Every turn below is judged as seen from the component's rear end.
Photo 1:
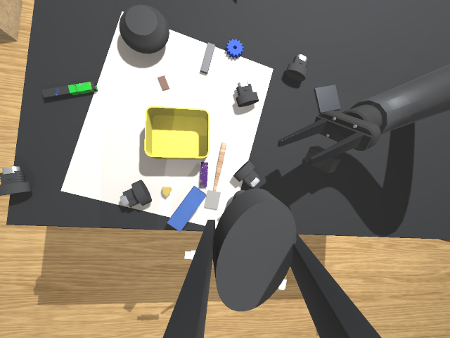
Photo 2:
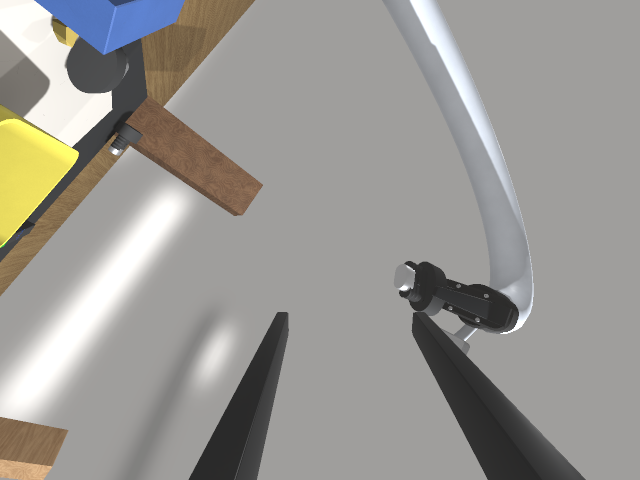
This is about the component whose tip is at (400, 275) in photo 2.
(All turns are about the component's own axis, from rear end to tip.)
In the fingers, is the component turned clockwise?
yes
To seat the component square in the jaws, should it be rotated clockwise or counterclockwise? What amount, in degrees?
18 deg counterclockwise
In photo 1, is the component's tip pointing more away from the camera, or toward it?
away
